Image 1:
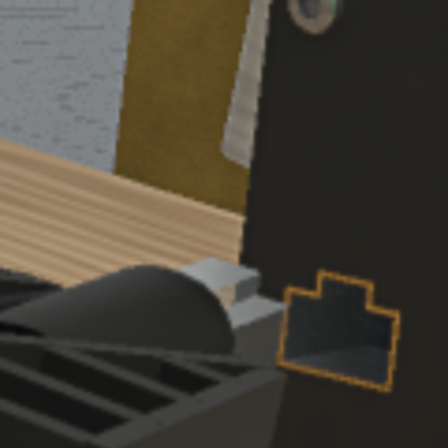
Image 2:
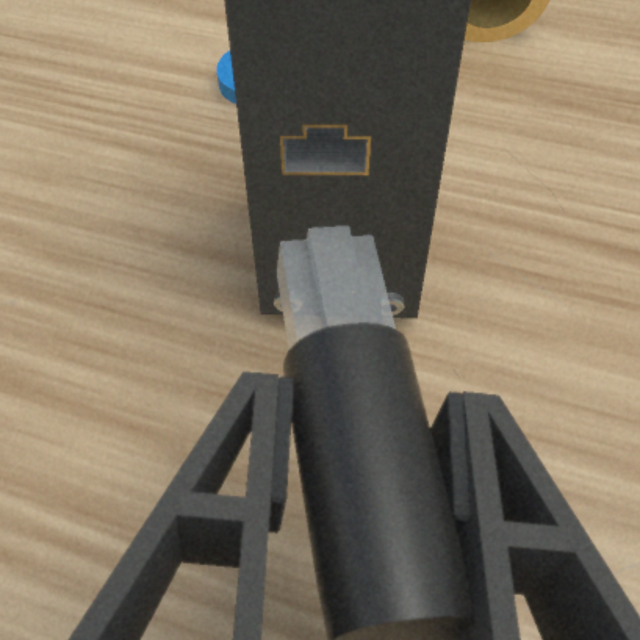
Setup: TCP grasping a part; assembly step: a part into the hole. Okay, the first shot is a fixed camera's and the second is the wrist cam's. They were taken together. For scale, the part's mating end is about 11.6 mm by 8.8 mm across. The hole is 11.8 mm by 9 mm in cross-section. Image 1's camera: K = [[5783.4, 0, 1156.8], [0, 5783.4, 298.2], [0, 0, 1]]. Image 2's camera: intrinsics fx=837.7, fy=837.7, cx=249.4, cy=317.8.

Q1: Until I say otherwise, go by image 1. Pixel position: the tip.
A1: [224, 321]

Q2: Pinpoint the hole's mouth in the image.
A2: [338, 338]

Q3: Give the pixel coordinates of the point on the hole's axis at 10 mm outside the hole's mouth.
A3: [280, 349]

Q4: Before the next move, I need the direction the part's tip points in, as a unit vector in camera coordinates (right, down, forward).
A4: [0.24, -0.15, 0.96]

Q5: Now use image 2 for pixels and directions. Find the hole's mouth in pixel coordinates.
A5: [325, 155]

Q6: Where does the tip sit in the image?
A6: [323, 253]

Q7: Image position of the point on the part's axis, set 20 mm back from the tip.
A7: [351, 392]

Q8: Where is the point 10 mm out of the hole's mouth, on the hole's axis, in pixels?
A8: [322, 208]

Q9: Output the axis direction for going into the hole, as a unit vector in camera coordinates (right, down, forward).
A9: [0.08, -0.84, 0.54]

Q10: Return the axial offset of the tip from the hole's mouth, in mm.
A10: 20.7

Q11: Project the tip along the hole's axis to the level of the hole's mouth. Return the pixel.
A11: [328, 135]

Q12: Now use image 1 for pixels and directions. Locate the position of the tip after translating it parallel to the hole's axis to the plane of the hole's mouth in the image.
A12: [347, 299]

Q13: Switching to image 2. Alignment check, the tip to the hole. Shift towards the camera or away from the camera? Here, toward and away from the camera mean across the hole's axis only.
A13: Away

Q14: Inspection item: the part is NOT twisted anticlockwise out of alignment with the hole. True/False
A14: True

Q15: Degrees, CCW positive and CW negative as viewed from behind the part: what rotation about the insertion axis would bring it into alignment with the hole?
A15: 7°

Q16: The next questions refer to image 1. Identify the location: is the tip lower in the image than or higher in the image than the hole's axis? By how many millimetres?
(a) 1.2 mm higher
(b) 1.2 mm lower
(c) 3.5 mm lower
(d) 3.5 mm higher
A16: d

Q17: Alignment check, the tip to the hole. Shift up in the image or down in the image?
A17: Down
